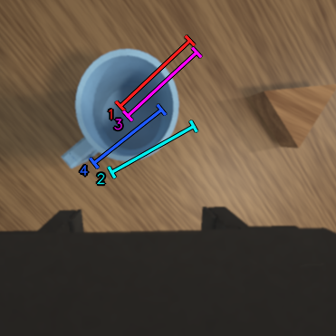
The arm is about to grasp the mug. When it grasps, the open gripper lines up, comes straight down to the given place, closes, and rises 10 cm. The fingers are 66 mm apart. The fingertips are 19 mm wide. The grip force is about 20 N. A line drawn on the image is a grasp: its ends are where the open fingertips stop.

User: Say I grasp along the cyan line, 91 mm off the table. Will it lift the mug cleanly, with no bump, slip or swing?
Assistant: No.
